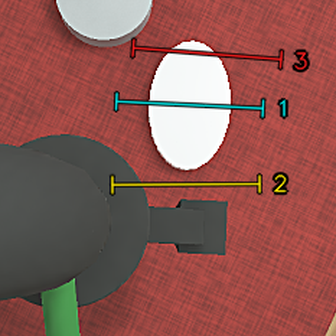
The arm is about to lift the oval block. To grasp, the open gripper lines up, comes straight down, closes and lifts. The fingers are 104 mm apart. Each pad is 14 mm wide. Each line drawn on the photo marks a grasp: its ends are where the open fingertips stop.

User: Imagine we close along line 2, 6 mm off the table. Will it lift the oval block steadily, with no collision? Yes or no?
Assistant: No
